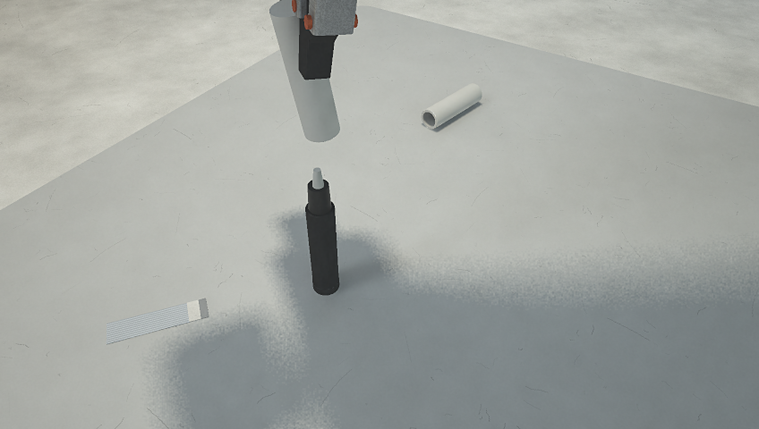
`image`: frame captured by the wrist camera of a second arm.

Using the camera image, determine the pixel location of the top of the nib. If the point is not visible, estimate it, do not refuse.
[316, 169]

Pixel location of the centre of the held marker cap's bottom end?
[322, 131]

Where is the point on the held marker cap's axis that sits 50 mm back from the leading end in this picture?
[295, 26]

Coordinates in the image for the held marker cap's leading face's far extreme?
[321, 120]

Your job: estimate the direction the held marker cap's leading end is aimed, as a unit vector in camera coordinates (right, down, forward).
[0.13, 0.69, 0.71]

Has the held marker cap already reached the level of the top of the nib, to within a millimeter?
no

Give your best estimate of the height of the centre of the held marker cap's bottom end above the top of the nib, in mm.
14.6 mm

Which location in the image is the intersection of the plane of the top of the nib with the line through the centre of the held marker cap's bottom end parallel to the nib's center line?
[324, 157]

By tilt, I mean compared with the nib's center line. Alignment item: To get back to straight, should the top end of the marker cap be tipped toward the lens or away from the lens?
The top end should be tipped 2° away from the lens.

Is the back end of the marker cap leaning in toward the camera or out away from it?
toward

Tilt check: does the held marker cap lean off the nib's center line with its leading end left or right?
right

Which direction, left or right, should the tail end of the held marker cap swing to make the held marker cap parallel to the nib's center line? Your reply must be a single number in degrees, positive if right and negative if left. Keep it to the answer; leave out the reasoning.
9

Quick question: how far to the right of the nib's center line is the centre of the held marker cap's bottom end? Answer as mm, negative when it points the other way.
3.7

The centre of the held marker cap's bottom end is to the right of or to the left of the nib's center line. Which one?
right

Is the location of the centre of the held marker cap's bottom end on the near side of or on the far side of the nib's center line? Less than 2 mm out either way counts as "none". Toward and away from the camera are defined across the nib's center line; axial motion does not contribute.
far side

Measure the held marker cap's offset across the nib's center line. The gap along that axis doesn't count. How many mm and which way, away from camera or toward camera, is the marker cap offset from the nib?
8.7 mm away from the camera.
